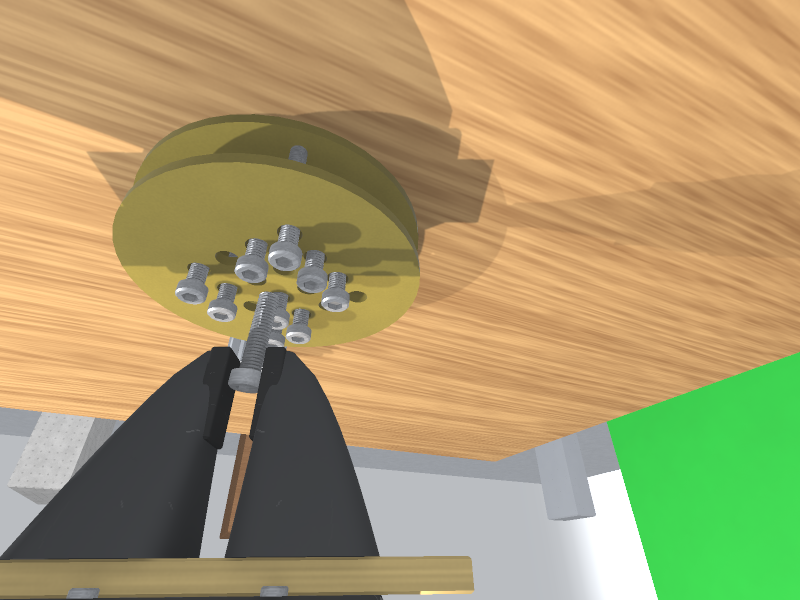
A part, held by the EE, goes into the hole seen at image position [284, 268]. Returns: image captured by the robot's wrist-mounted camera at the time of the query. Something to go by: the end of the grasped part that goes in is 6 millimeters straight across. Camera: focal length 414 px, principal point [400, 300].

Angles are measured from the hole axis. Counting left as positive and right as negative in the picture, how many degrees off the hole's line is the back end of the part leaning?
3°

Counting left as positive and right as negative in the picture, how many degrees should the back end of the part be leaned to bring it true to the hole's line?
-3°

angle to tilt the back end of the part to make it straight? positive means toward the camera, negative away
+5°

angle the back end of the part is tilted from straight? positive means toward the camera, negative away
-5°

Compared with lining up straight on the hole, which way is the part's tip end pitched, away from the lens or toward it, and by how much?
Toward the lens, 5°

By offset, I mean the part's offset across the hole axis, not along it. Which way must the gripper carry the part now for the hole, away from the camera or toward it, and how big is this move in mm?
Away from the camera, 7.8 mm.

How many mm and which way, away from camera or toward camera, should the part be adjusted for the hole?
7.8 mm away from the camera.

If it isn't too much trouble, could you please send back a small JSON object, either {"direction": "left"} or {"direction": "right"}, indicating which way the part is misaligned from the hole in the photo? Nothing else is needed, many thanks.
{"direction": "left"}
